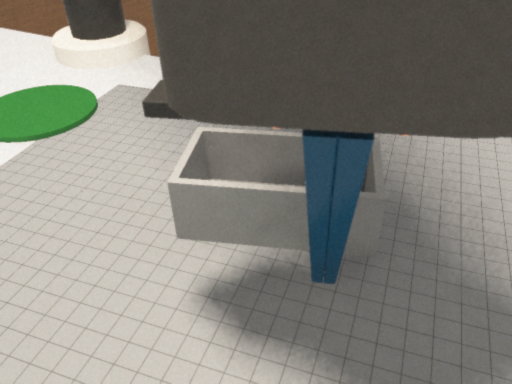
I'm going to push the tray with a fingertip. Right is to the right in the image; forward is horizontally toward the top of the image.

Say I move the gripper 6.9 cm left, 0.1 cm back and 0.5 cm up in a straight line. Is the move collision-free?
Yes
